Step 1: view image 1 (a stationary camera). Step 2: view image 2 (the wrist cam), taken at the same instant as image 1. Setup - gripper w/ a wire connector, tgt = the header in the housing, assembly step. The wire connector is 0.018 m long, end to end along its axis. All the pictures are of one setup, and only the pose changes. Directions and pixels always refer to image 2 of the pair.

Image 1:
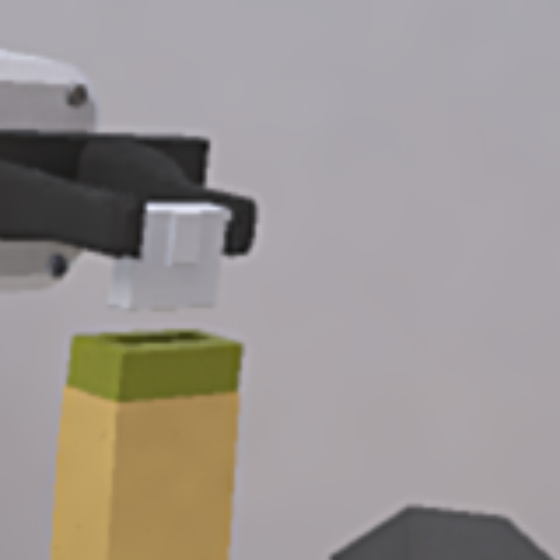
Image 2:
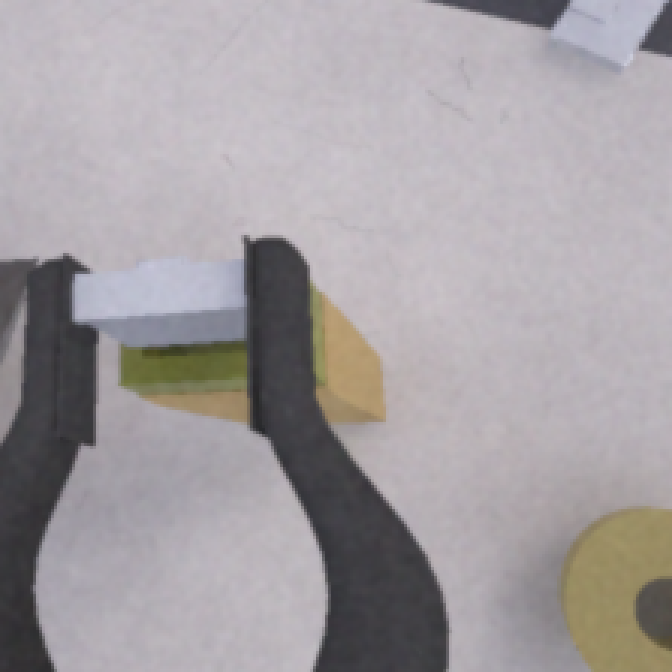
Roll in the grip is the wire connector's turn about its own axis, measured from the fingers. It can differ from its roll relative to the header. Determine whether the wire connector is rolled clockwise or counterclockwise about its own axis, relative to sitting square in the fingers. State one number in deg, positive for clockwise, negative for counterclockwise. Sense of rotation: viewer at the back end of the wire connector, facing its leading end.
0
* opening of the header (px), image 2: (212, 332)

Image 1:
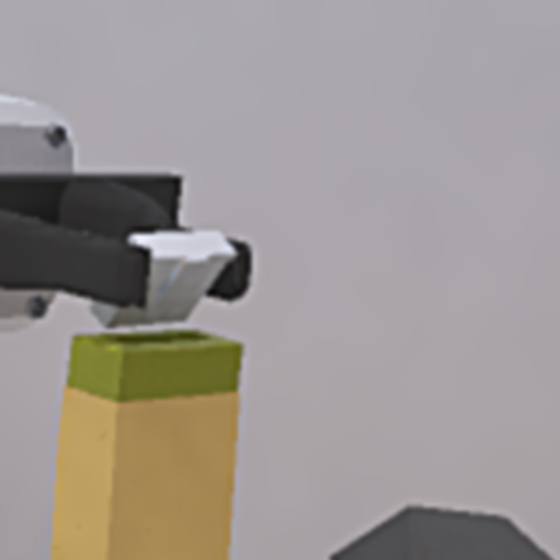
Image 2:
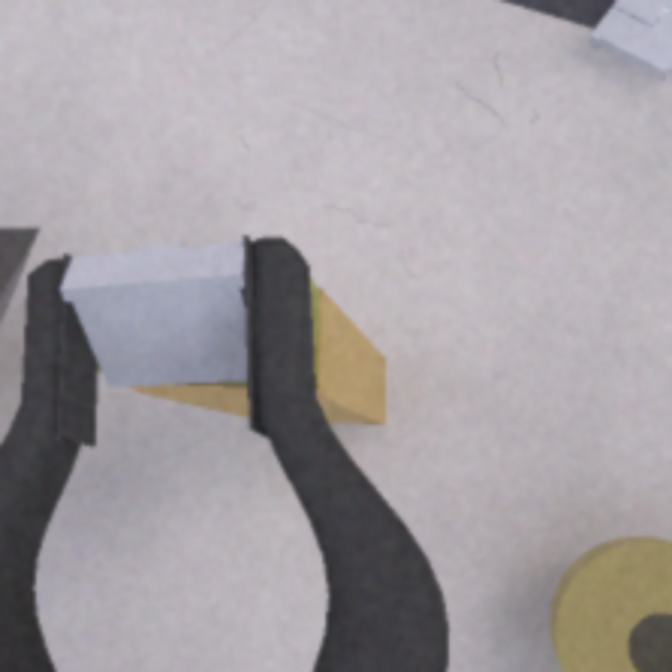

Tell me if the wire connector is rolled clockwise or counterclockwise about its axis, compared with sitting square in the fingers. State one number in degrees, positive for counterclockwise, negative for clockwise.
0
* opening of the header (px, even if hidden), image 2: (200, 322)

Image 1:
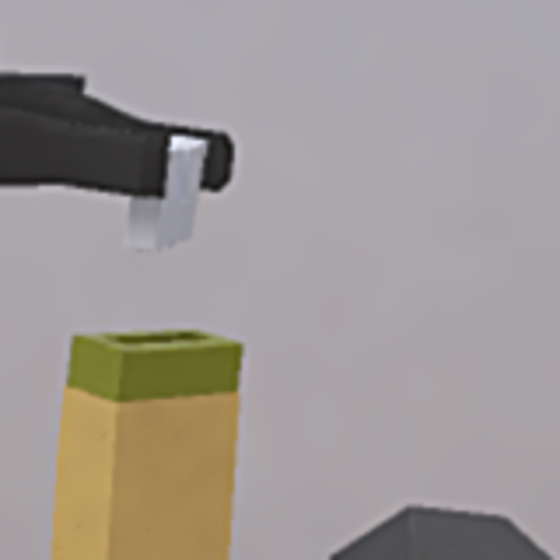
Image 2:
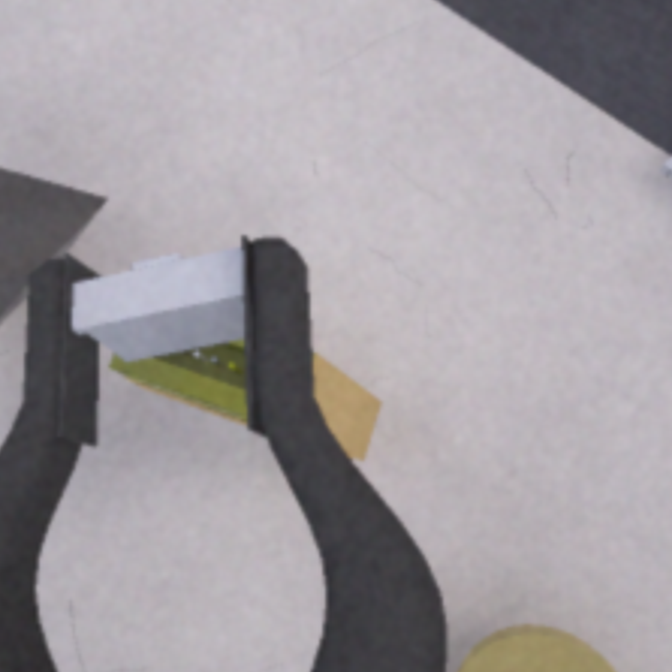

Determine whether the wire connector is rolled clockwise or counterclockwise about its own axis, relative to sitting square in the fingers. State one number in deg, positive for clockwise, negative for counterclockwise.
-8
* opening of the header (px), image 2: (202, 354)

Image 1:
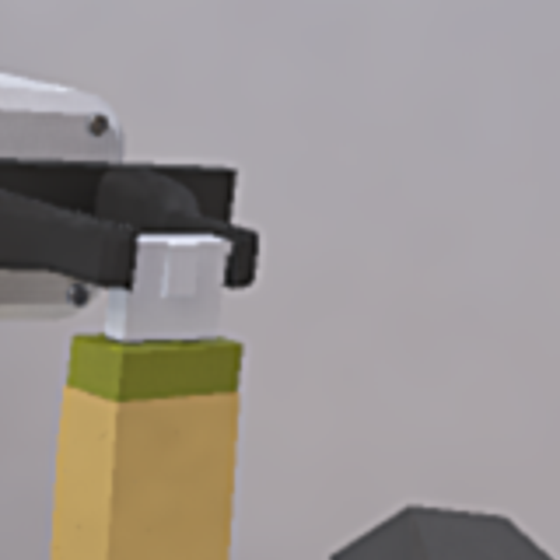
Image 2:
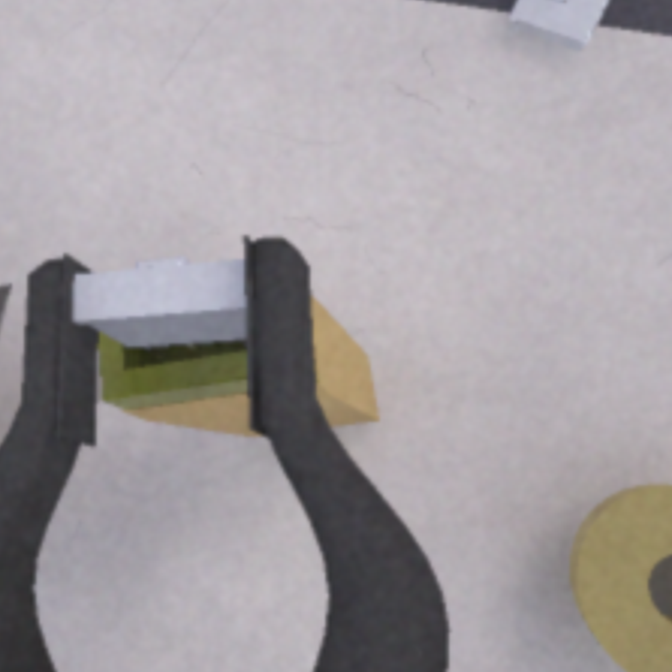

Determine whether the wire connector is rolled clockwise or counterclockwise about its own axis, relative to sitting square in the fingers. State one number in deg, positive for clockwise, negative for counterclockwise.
0
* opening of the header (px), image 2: (194, 336)

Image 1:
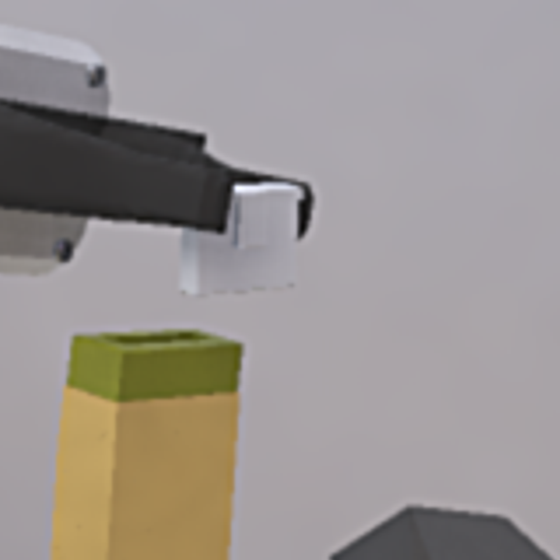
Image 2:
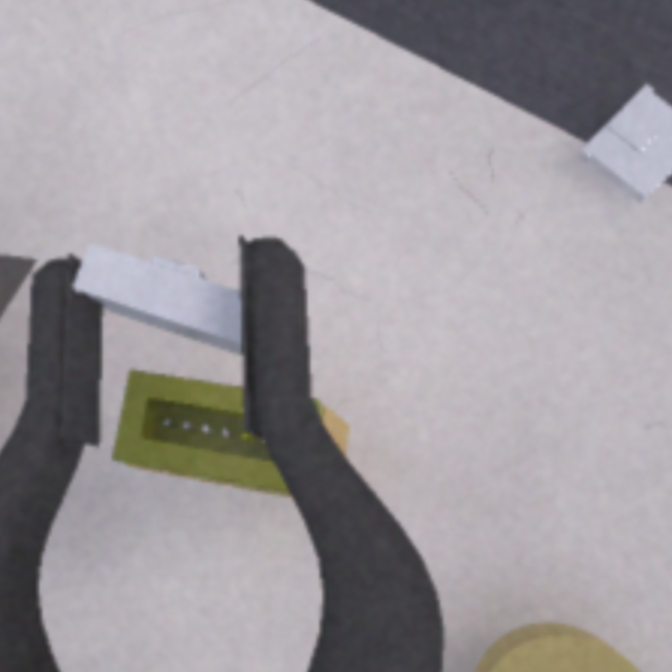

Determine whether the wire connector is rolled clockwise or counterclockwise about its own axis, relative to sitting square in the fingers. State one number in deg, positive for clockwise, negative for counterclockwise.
21
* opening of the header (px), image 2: (213, 429)
